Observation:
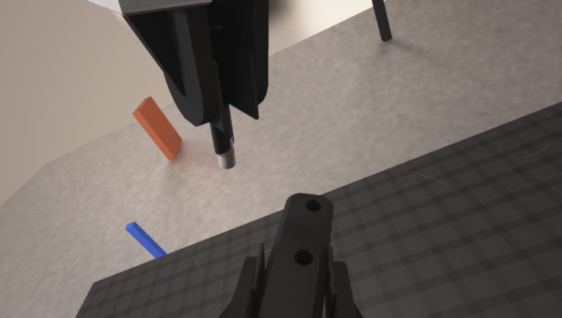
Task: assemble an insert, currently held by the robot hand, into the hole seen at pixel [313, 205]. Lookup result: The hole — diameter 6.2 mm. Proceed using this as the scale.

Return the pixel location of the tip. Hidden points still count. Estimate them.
(228, 164)
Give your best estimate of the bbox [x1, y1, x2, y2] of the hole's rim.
[305, 199, 321, 211]
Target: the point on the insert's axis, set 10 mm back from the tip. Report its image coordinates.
(223, 138)
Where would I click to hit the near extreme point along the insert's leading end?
(227, 169)
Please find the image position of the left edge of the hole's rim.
(305, 206)
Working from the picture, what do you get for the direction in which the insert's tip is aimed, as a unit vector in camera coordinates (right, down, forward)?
[0.04, 0.82, 0.57]
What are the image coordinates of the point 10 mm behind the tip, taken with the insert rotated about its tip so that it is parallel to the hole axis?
(223, 138)
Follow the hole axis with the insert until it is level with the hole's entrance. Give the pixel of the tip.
(236, 212)
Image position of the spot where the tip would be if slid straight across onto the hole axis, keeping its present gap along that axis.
(315, 157)
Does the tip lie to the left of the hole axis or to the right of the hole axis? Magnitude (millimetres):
29.3 mm left
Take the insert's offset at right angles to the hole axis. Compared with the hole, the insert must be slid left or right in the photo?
Right
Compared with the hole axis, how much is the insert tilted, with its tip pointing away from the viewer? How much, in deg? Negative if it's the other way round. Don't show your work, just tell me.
0
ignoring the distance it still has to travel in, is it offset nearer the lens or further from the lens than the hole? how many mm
nearer the lens, 1.1 mm
